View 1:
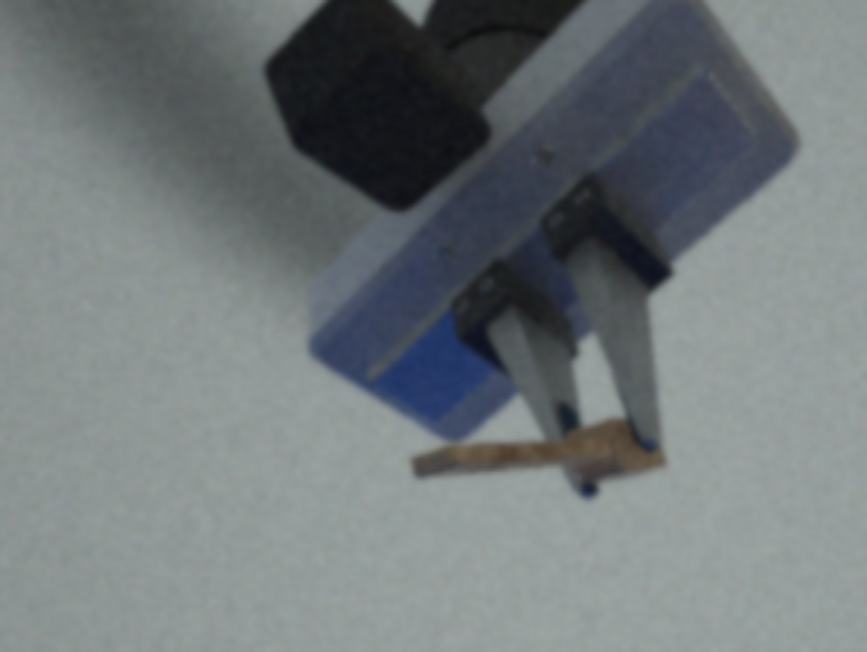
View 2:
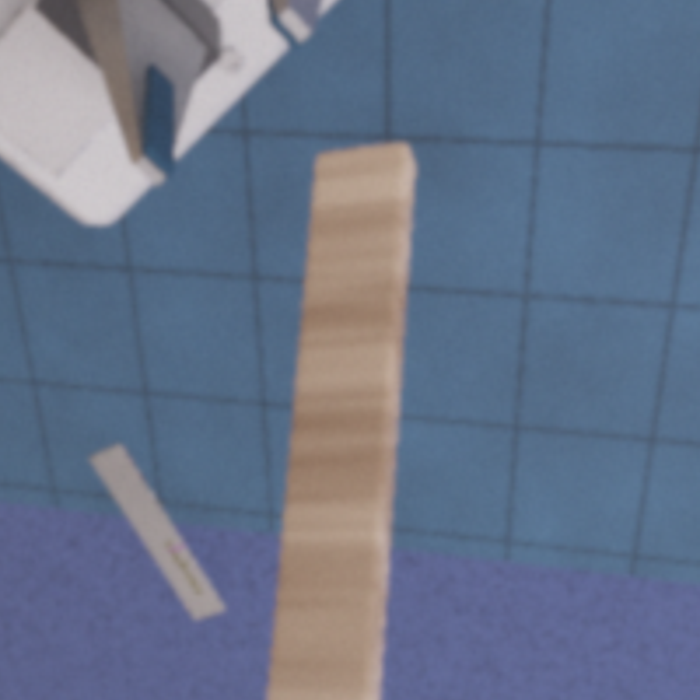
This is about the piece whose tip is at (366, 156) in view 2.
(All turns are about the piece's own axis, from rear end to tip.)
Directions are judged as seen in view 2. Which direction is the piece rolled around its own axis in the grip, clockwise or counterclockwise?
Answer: Counterclockwise
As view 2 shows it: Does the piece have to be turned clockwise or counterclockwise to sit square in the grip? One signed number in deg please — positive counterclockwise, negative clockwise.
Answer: -19.0
